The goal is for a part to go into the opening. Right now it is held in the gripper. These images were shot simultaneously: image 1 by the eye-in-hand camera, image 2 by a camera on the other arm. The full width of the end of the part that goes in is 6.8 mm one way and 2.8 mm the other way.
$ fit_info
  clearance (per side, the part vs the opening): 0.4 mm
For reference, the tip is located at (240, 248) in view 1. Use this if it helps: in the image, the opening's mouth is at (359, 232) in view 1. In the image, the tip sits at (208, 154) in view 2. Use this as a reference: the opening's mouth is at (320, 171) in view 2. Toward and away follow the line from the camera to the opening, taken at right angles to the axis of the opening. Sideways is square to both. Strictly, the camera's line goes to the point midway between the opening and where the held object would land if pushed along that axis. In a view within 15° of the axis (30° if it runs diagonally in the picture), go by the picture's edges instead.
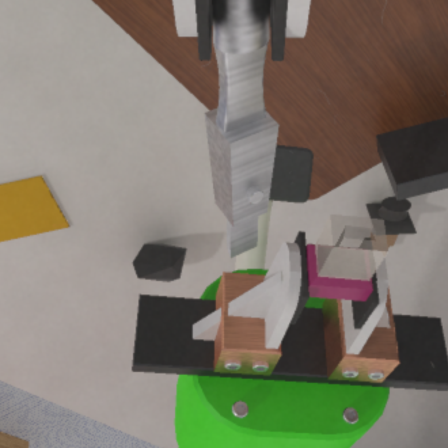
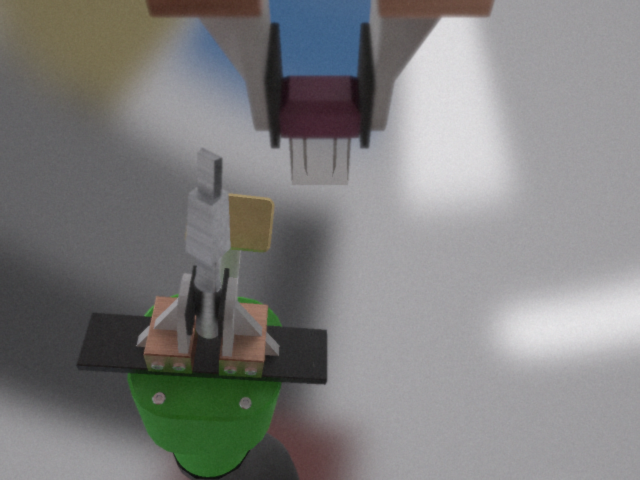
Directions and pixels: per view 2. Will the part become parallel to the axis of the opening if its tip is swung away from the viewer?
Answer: no
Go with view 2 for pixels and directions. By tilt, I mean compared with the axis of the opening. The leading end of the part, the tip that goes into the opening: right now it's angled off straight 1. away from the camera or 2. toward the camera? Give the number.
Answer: 1
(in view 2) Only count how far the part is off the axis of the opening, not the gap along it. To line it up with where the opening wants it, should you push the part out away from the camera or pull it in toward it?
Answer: Pull in
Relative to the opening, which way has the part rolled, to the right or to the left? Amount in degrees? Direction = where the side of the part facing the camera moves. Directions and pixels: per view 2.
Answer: left, 30°
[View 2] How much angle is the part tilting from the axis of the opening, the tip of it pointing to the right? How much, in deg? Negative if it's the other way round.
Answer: +10
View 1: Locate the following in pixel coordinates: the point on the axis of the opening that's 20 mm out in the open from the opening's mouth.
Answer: (387, 183)
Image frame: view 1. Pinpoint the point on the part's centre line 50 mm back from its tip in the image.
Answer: (241, 58)
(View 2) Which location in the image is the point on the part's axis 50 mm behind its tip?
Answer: (208, 276)
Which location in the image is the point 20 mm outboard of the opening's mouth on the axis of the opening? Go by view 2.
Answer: (320, 222)
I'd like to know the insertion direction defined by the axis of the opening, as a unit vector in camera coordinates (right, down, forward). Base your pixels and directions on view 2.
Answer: [0.00, -0.59, -0.81]
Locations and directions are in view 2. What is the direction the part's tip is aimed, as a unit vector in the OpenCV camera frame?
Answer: [0.16, -0.69, -0.71]
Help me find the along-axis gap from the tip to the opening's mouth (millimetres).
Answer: 3 mm
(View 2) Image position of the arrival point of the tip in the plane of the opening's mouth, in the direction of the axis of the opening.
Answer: (206, 144)
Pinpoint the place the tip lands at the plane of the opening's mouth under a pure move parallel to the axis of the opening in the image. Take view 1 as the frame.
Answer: (238, 256)
